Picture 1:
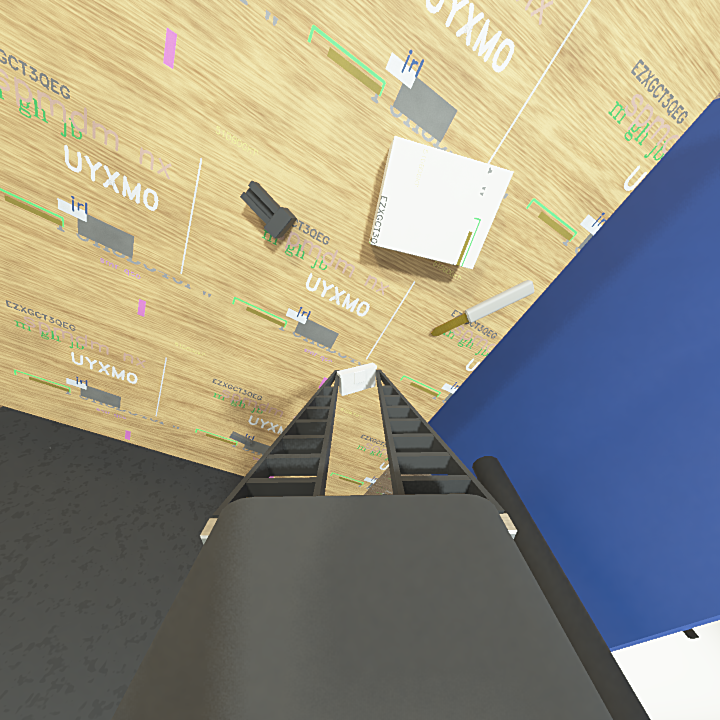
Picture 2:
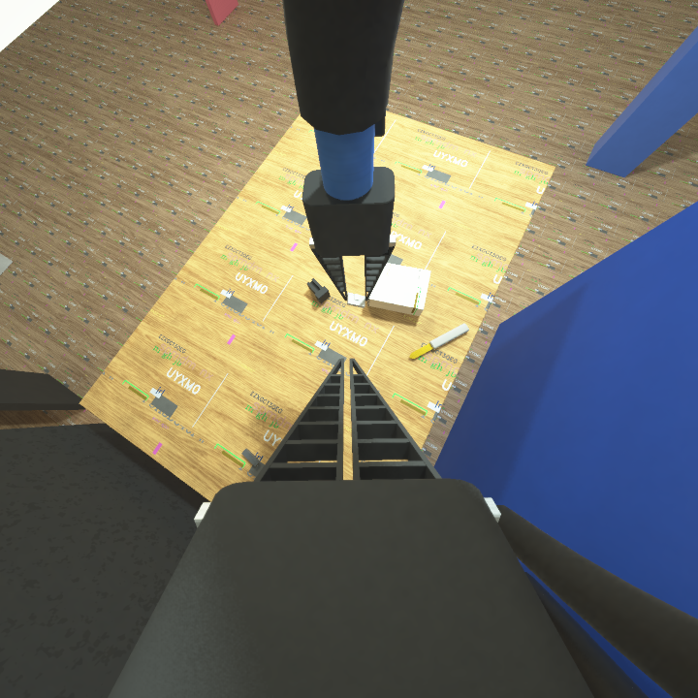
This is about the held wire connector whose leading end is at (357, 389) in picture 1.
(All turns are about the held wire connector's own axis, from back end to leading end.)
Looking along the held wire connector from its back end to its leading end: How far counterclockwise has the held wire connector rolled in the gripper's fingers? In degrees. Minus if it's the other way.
26.4

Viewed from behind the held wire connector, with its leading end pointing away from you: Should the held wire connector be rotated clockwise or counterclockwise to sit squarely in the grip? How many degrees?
clockwise, 26.4 degrees

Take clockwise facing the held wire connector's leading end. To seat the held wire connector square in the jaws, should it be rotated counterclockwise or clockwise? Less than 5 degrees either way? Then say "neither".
counterclockwise
